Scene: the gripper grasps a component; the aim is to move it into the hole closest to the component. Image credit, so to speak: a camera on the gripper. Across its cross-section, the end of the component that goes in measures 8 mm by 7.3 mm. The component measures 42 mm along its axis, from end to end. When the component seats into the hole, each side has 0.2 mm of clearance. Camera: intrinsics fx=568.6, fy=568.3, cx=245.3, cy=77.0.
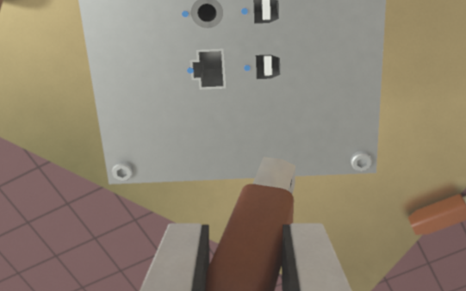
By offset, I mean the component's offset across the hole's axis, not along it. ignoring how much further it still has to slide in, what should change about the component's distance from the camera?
make it closer
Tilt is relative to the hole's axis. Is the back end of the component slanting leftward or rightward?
It slants leftward.
